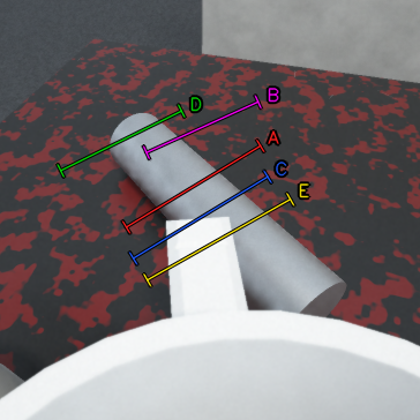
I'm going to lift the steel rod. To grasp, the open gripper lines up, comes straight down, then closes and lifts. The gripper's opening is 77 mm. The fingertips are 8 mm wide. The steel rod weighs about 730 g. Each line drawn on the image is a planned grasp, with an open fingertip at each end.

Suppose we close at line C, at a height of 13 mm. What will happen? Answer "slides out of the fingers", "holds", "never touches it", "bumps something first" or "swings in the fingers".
holds
